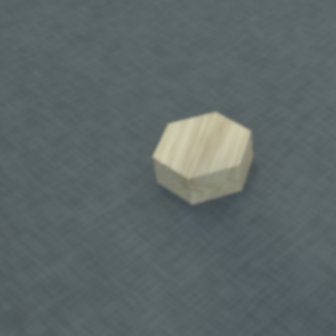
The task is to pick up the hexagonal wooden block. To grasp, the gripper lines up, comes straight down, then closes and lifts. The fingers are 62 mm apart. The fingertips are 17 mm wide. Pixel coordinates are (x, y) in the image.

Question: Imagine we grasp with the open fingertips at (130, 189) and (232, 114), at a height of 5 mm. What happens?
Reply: It's held firmly, and lifts cleanly.
